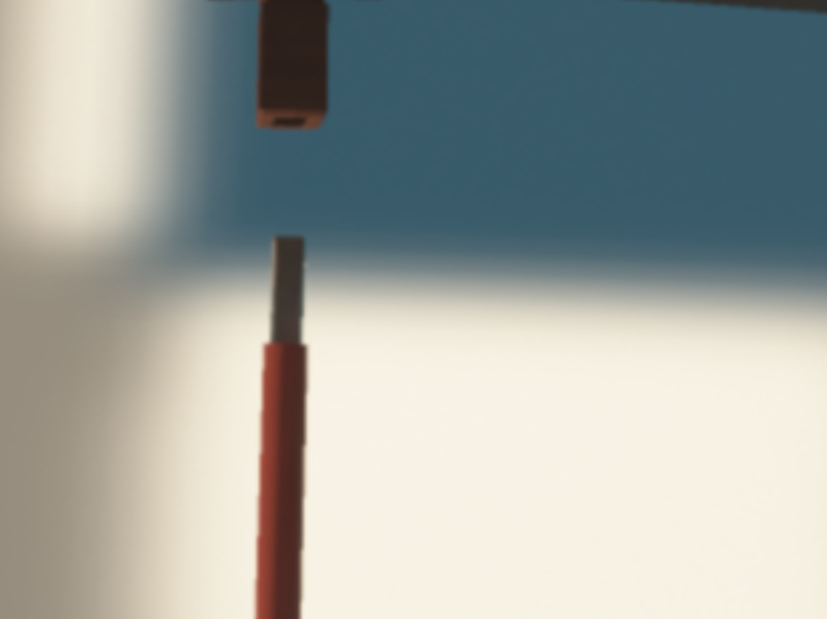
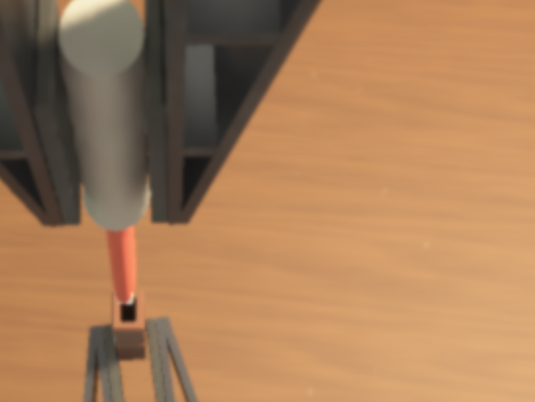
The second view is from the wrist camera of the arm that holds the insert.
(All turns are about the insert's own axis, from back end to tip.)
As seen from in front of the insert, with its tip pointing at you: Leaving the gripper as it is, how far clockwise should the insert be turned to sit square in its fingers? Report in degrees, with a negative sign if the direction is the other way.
0
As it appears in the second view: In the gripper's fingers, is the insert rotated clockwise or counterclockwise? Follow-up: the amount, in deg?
0°
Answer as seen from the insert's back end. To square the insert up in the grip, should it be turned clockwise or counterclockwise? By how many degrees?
0°
